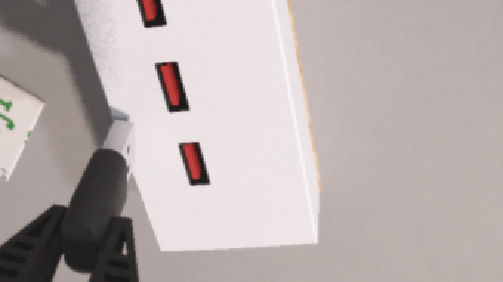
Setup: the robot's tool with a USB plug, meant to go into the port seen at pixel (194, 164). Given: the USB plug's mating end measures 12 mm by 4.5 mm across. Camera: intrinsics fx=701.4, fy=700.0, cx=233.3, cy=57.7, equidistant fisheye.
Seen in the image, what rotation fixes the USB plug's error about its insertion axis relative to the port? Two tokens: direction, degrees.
anticlockwise 16
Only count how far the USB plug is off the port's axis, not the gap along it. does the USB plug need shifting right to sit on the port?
yes
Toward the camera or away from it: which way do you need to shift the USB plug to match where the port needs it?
Away
